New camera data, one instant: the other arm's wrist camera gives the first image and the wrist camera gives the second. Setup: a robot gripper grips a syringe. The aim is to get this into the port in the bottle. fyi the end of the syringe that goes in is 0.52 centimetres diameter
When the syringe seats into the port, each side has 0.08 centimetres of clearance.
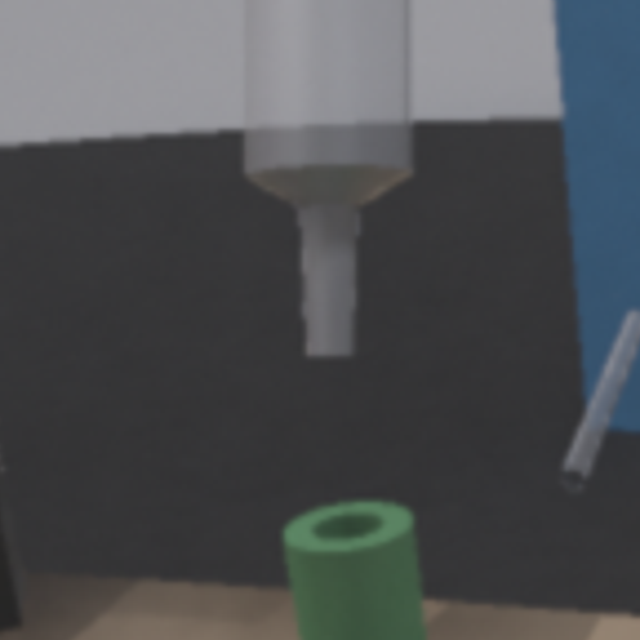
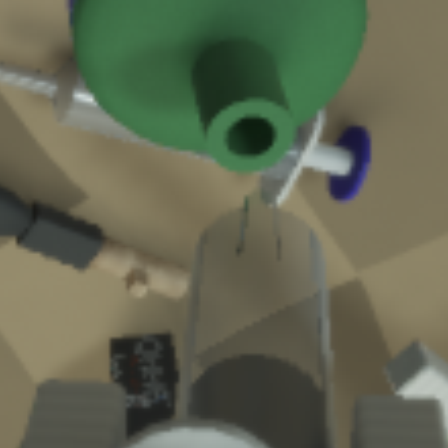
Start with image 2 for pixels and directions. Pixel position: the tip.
(260, 205)
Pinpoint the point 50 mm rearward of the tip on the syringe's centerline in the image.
(254, 429)
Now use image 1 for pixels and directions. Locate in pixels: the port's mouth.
(347, 526)
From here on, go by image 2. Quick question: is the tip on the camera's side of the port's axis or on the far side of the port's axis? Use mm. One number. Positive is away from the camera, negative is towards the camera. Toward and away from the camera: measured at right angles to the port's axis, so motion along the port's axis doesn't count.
-1.8
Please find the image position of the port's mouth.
(250, 136)
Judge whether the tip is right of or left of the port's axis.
left
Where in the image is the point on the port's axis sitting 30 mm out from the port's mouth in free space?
(292, 291)
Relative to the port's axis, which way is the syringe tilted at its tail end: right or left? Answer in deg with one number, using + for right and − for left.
-6.6
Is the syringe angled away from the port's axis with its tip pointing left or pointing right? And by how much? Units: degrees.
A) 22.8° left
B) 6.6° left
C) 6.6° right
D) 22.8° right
C
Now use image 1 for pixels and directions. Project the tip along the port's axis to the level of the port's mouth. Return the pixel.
(351, 518)
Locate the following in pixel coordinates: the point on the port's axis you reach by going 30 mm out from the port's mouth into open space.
(306, 208)
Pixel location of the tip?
(330, 355)
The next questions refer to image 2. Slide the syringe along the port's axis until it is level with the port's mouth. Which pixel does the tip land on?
(240, 128)
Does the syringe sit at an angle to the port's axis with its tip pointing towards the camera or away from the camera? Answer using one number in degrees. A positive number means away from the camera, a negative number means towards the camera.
+17.3
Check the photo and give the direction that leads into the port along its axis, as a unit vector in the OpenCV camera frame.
[-0.14, -0.64, 0.75]
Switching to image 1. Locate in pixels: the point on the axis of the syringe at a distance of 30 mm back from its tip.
(328, 29)
